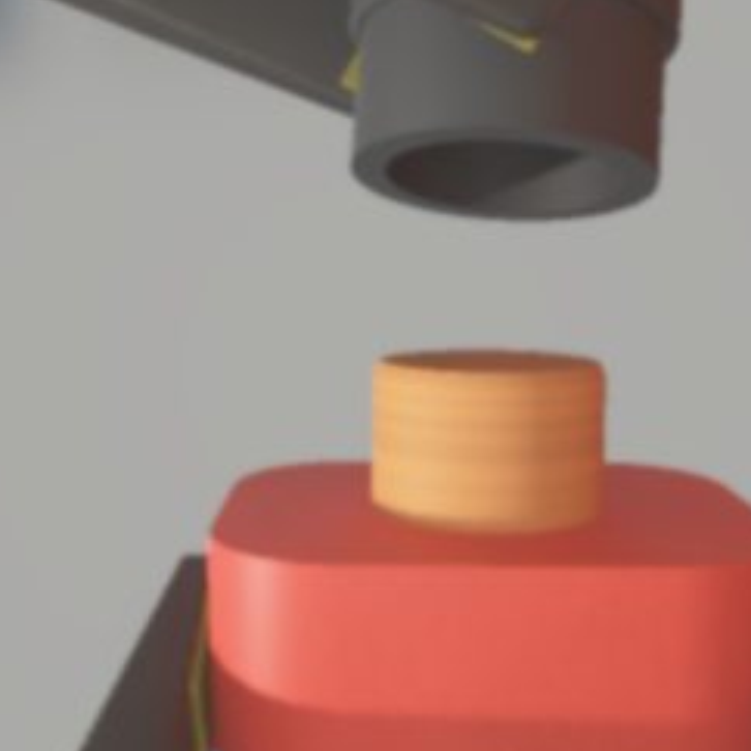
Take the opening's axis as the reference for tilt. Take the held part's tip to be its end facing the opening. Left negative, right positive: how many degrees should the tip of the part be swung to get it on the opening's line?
3°
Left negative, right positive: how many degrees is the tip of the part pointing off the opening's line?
-3°
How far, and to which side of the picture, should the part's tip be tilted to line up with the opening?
3° to the right
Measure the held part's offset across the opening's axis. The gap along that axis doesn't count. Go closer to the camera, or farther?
Farther.
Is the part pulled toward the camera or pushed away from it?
pulled
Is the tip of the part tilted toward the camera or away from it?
toward
